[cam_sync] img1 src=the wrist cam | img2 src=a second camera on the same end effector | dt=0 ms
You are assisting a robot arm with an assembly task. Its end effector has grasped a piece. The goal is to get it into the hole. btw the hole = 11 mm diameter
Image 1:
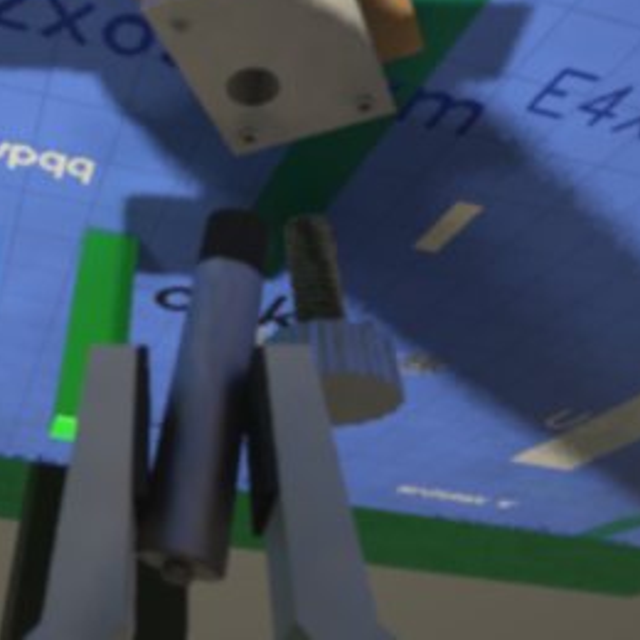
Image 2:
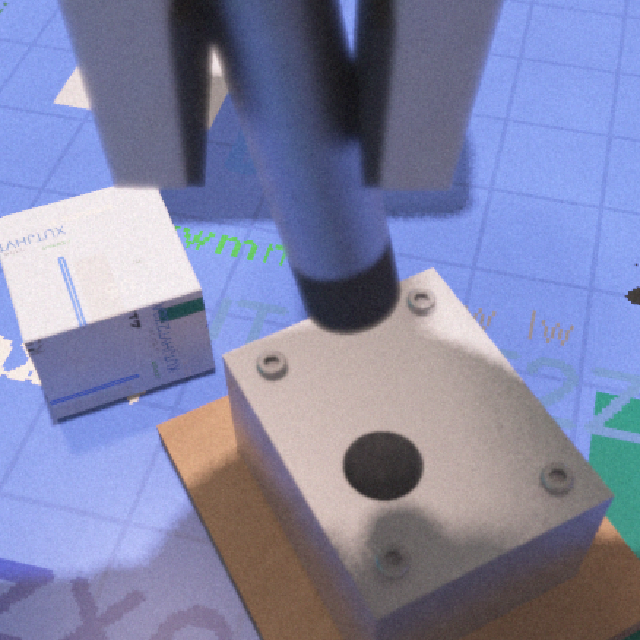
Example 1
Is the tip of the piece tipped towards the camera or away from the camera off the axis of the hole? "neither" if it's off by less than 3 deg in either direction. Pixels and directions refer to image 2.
neither

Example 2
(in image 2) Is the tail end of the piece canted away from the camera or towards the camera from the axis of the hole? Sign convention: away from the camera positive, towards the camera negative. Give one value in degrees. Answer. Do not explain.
-1

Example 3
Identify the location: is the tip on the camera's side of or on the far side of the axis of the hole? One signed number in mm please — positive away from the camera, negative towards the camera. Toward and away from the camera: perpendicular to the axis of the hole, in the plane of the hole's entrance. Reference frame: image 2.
0.8

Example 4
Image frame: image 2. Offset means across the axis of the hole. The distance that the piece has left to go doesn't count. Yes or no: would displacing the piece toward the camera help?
Yes

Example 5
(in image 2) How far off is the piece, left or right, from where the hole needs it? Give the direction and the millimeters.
4.5 mm left

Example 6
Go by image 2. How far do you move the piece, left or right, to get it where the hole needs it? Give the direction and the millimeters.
4.5 mm right

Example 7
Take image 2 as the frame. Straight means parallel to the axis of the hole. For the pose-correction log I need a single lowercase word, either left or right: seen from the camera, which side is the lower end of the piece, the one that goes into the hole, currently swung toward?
right

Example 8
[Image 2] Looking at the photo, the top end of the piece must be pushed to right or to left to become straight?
right

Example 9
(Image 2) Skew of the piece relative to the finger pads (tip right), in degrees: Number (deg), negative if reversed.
13
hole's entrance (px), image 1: (253, 87)
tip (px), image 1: (238, 226)
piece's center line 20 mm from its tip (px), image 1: (216, 349)
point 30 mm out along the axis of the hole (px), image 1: (263, 213)
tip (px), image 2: (352, 297)
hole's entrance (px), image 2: (383, 465)
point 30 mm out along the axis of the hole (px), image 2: (393, 325)
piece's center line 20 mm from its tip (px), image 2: (313, 157)
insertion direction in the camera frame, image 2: [0.00, 0.58, 0.81]
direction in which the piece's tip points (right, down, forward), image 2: [0.19, 0.56, 0.81]
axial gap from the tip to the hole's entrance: 33.4 mm
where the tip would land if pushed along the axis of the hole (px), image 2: (349, 458)
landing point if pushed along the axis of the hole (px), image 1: (231, 82)

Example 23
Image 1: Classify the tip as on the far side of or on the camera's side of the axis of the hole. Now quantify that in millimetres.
1.8 mm to the camera's side
